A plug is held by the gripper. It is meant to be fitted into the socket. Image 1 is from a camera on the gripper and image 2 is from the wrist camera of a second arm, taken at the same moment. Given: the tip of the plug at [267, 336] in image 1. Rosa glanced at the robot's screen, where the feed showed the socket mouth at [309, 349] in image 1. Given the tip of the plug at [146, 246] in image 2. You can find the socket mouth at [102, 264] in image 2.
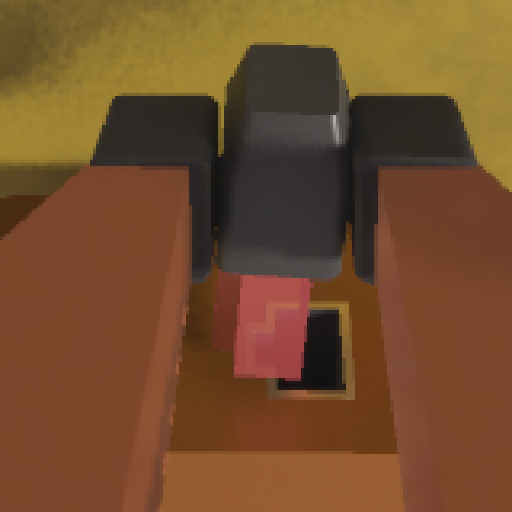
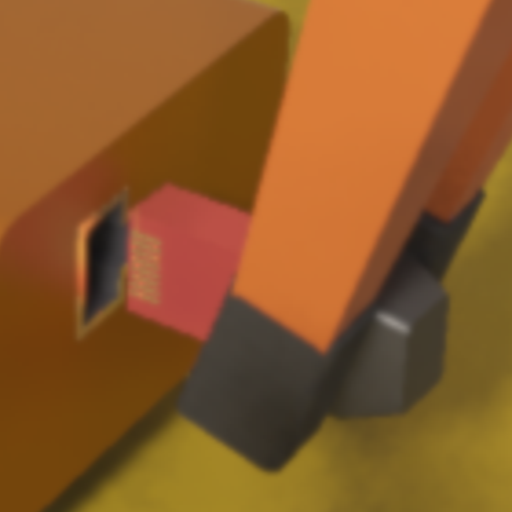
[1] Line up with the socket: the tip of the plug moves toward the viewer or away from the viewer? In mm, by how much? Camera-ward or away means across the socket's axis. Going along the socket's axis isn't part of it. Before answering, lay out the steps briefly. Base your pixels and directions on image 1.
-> Image 1: tip at [267, 336], socket at [309, 349]
Image 2: tip at [146, 246], socket at [102, 264]
Let g be the gap along the axis, d the offset away from image 1's camera, and s the offset to the right in image 1
s ≈ -4.3 mm
In image 1 it looks 1.0 mm out along the axis: 0.71 g + 0.7 d + 0.01 s = 1.0
In image 2 it looks -3.3 mm across the axis (down is positive): 0.81 d + 0.59 s = -3.3
Solving: g = 2.4 mm, d = -0.9 mm
Final answer: Away, 0.9 mm

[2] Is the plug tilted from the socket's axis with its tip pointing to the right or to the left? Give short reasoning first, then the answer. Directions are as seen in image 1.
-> Tip at [267, 336]
30 mm back along its center line: [290, 101]
If it were straight, that would be at [273, 94]
The difference has a component of 17.5 px to the right
At about 11.05 px/mm, that's 17.5 / 11.05 = 1.6 mm
Its back end leans asin(1.6 / 30) = 3° that way, so its tip points to the left
Final answer: Left

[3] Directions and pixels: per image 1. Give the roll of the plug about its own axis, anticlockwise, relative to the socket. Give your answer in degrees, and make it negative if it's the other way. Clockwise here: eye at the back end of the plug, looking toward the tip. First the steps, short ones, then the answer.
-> Across its tip, its midline runs from [224, 333] to [310, 338]
Matched to the socket, that would run from [224, 334] to [310, 338]
So it's rolled about 1° clockwise
Final answer: -1

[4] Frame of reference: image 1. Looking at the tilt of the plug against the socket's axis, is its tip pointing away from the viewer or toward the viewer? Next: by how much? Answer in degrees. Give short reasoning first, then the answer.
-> If it were straight, the plug would be seen about 46° from end-on
It's seen about 44° from end-on
Its back end leans 46 - 44 = 2° toward the viewer, so its tip points away from the viewer
Final answer: Away, 2°
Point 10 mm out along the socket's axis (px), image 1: [312, 276]
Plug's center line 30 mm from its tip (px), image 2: [401, 345]
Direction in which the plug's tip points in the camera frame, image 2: [-0.82, -0.32, 0.47]
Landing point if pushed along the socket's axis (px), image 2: [125, 238]
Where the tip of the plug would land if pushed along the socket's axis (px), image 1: [266, 353]

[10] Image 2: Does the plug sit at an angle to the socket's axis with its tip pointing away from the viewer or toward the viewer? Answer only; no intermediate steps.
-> Away

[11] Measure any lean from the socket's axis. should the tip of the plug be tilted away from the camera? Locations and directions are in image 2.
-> no
